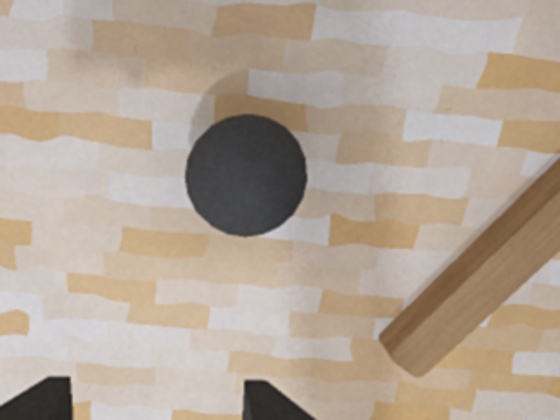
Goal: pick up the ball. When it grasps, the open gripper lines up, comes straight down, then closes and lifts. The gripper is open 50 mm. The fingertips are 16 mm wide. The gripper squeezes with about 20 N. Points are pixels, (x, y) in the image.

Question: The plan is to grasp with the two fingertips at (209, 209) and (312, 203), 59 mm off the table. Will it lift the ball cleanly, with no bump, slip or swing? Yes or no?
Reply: No
